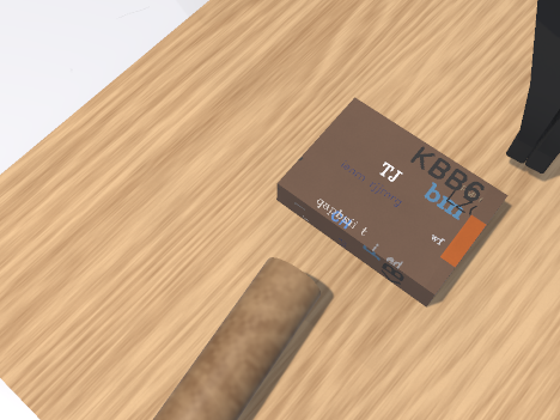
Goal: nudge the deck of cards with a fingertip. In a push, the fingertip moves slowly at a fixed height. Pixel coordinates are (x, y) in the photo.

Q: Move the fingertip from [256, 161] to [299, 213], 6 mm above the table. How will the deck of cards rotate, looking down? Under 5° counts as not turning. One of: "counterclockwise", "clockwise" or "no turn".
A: counterclockwise
